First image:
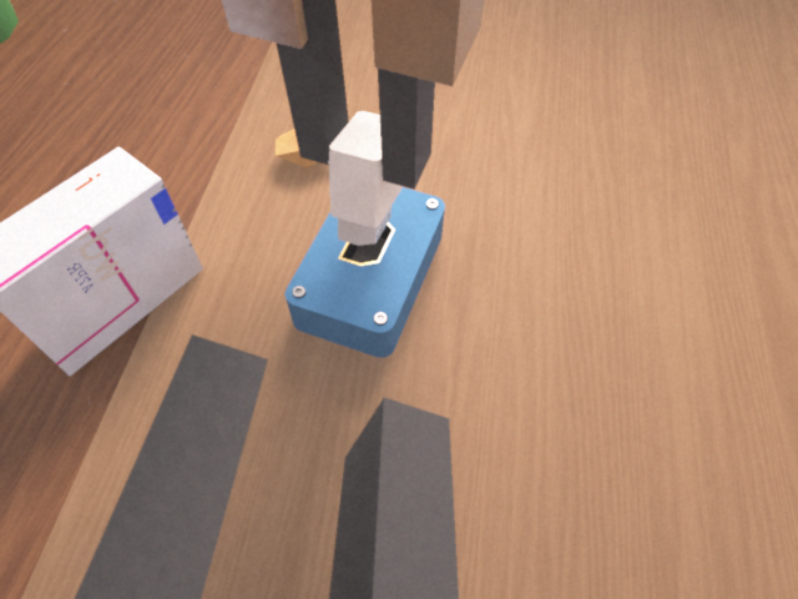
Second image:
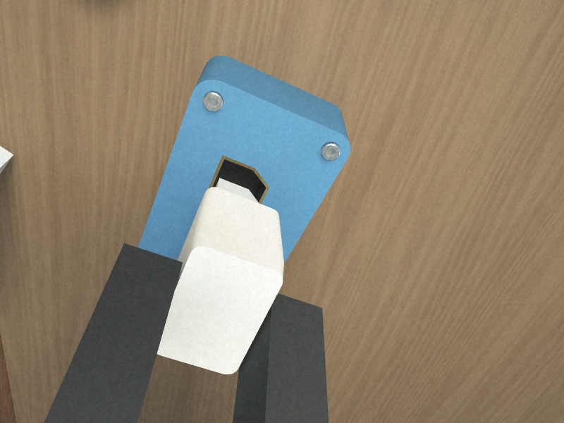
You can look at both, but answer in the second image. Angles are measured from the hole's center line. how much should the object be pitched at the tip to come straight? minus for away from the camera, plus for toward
+10.8°

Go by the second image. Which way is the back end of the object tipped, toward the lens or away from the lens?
Toward the lens

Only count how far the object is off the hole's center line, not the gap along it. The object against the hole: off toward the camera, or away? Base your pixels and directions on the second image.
away

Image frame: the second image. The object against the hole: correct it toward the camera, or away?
toward the camera

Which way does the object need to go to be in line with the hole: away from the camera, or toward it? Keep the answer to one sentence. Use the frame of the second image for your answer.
It needs to go toward the camera.
